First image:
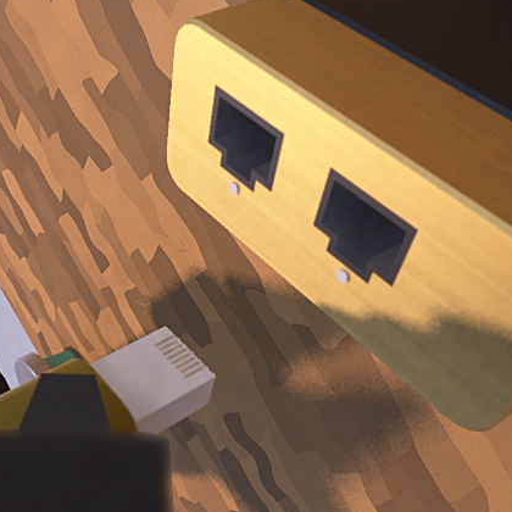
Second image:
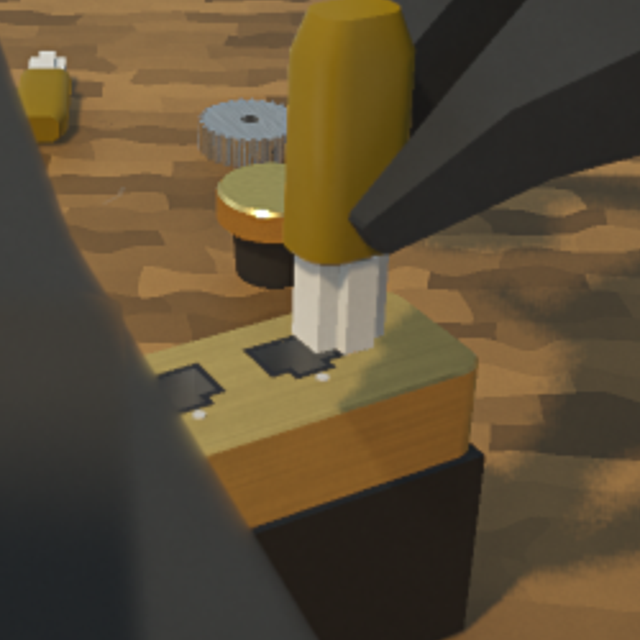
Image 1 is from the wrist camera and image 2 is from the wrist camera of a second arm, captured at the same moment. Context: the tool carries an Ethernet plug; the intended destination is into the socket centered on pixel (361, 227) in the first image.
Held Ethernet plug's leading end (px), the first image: (188, 364)
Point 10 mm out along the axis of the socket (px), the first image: (305, 256)
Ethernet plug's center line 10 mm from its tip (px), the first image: (134, 393)
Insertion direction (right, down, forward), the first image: [0.80, -0.45, 0.39]
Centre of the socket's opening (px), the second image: (293, 352)
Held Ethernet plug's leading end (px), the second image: (337, 335)
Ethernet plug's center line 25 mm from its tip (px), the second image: (345, 180)
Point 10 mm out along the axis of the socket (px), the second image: (296, 301)
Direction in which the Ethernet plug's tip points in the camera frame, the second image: [0.02, 0.91, 0.40]
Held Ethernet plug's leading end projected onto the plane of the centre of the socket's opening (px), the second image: (330, 441)
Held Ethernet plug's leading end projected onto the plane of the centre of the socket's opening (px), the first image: (280, 311)

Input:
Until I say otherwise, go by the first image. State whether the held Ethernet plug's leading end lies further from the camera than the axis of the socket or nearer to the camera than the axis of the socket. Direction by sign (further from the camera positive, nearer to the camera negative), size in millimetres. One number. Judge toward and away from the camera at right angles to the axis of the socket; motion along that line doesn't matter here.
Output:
24.4

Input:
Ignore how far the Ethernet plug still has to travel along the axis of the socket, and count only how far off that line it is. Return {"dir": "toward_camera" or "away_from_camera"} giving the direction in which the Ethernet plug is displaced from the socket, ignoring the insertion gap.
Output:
{"dir": "away_from_camera"}

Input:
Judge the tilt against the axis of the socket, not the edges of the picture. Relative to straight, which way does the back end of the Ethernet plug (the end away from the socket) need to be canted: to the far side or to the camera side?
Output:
Far side

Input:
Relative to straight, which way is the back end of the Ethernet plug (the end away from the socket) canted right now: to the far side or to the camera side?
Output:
Camera side

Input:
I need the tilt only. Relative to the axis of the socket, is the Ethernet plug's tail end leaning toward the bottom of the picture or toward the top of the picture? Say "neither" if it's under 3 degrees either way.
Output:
neither

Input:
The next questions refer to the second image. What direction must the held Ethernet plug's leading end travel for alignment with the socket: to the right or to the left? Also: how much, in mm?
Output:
6.6 mm left

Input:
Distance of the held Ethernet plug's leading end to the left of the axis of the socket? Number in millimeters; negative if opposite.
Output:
-6.6

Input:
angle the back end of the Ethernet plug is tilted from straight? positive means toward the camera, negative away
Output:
-3°
